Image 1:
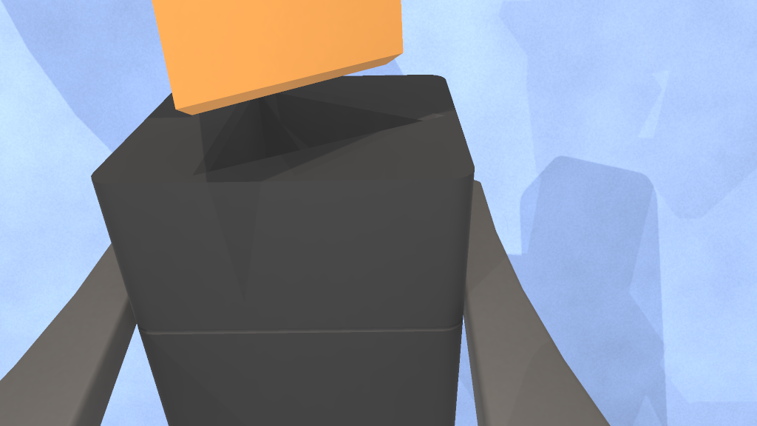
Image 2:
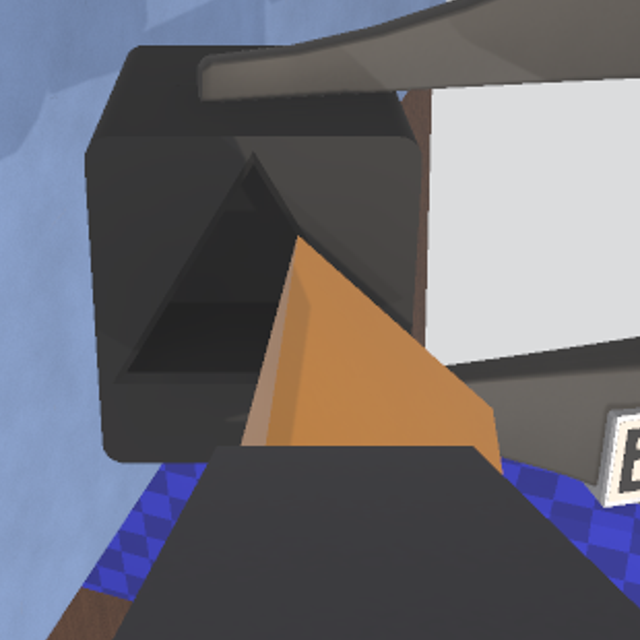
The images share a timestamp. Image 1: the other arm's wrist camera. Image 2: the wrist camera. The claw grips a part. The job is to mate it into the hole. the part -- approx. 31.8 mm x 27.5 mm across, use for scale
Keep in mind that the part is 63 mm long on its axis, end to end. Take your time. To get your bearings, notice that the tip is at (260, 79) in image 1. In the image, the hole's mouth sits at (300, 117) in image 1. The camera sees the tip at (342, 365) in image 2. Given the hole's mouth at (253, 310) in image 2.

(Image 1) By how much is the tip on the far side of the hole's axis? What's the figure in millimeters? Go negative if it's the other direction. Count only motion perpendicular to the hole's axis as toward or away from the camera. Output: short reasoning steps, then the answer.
Image 1: tip at (260, 79), hole at (300, 117)
Image 2: tip at (342, 365), hole at (253, 310)
Let g be the gap along the axis, d the offset away from image 1's camera, and s the offset to the right in image 1
s ≈ -4.7 mm
In image 1 it looks 4.9 mm out along the axis: 0.94 g + 0.35 d + 0.01 s = 4.9
In image 2 it looks 10.5 mm across the axis (right is positive): -0.98 d - 0.19 s = 10.5
Solving: g = 8.9 mm, d = -9.8 mm
So: -9.8
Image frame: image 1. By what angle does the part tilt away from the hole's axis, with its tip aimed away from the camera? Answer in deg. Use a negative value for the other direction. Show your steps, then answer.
If it were straight, the part would be seen about 73° from end-on
It's seen about 79° from end-on
Its back end leans 79 - 73 = 6° farther from the camera, so its tip points closer to the camera
So: -6
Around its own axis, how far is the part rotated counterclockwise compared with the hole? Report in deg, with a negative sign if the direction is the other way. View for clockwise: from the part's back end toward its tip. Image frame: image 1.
+17
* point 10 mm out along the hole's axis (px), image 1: (294, 48)
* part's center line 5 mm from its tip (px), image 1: (254, 36)
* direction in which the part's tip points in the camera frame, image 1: [0.06, 0.90, 0.42]
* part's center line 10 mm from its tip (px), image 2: (339, 414)
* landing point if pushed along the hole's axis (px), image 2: (337, 330)
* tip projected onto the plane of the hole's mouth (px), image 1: (269, 147)
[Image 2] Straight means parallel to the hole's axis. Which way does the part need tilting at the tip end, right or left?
Left
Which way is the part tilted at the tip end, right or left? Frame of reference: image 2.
Right
